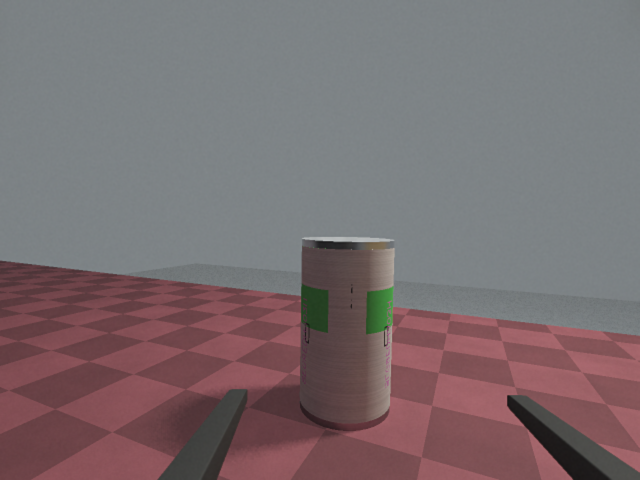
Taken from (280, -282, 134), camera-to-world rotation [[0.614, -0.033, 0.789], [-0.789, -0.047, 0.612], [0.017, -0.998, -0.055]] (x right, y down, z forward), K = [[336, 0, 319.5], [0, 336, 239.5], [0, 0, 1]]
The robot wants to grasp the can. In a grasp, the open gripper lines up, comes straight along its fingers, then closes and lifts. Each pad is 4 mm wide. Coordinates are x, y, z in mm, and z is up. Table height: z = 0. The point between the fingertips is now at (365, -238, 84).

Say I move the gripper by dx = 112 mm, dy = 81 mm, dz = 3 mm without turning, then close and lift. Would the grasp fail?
No.

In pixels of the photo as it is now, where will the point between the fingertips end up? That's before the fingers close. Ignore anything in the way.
(350, 290)
